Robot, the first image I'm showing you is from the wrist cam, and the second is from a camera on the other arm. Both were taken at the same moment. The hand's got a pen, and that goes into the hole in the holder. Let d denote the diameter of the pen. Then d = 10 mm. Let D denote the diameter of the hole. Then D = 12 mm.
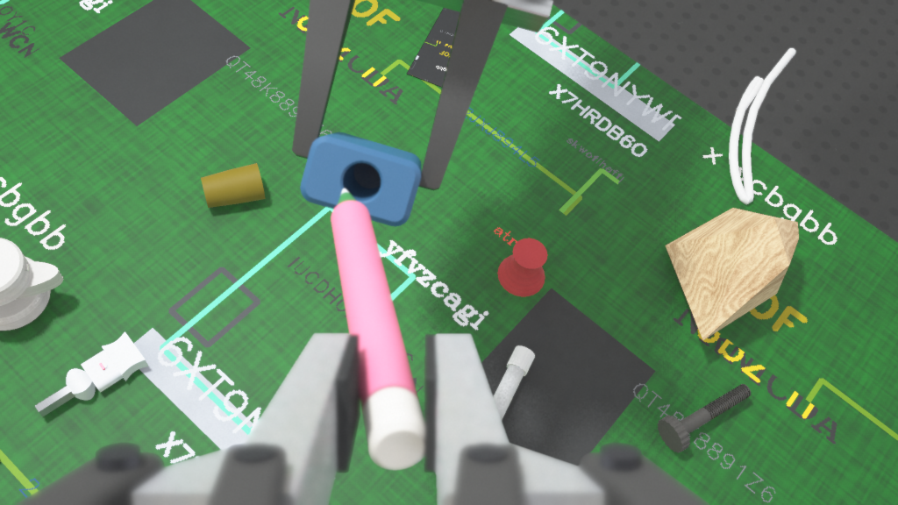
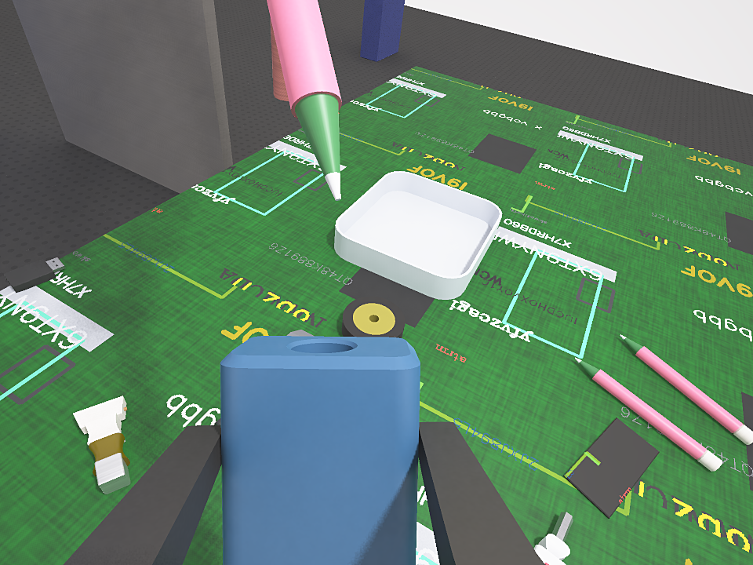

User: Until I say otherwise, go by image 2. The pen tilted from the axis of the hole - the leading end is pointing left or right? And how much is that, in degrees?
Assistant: right, 13°
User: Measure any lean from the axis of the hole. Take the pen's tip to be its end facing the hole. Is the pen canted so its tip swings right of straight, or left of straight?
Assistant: Right
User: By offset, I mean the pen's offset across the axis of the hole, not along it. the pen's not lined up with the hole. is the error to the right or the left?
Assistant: to the right
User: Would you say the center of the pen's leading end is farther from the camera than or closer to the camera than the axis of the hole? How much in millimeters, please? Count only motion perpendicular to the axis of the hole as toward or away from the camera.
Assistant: farther, 0.4 mm
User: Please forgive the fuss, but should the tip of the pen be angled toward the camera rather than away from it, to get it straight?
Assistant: No
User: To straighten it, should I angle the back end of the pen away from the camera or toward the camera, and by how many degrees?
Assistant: Toward the camera, 15 degrees
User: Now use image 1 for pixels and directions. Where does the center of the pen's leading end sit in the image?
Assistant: x=344, y=190
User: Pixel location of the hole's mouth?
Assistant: x=361, y=182
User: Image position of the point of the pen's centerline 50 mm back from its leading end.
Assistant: x=362, y=273
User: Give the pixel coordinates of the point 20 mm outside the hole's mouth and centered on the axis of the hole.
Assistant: x=356, y=188
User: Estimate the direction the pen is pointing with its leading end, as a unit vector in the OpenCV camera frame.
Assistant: [-0.19, -0.44, 0.88]
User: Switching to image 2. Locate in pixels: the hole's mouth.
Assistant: x=322, y=345
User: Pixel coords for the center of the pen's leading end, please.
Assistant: x=338, y=199
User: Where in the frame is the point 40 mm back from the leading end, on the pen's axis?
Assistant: x=295, y=15
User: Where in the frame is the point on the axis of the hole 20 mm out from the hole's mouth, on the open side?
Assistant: x=323, y=240
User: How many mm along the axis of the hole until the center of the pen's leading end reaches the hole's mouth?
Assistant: 27.8 mm
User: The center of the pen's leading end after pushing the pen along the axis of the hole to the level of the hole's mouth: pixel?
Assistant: x=337, y=344
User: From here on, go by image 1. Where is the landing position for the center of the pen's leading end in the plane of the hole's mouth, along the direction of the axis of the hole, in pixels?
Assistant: x=352, y=181
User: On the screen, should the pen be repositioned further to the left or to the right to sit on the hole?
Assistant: It should be repositioned further to the right.
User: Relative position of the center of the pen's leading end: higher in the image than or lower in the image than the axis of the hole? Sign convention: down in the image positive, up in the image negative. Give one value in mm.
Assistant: -0.1
